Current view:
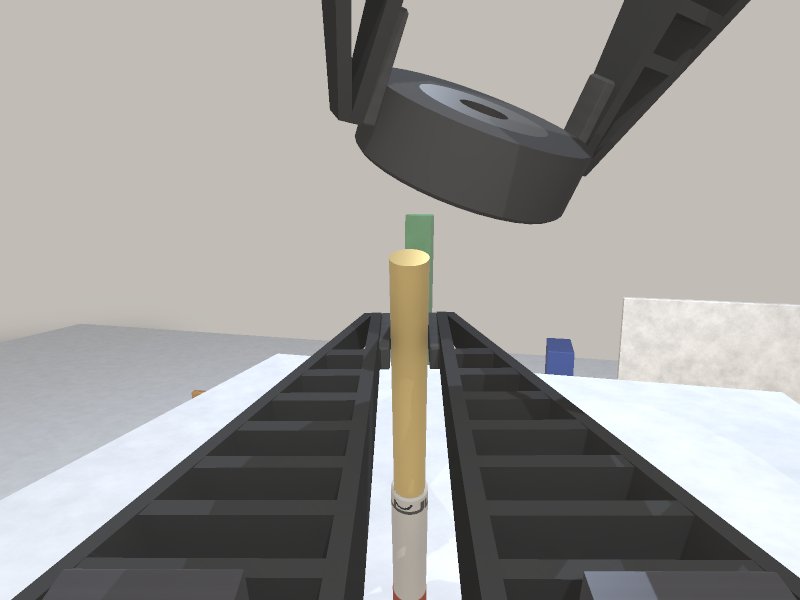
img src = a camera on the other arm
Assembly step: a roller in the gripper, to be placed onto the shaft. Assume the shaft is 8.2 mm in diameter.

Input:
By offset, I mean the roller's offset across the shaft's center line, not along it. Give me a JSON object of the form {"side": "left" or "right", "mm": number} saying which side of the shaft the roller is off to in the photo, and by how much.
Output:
{"side": "right", "mm": 9}
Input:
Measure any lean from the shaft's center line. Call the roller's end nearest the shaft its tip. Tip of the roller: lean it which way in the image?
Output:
Right
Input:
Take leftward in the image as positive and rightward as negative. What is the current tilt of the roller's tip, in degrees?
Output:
19.1°
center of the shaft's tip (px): (409, 257)
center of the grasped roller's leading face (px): (458, 173)
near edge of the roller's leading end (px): (463, 211)
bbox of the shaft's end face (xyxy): [389, 249, 429, 266]
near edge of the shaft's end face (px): (408, 266)
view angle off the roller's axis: 75.4°
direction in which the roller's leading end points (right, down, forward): [-0.31, 0.81, 0.49]
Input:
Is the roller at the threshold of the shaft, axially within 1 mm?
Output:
no
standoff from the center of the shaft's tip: 17 mm
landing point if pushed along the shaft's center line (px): (454, 258)
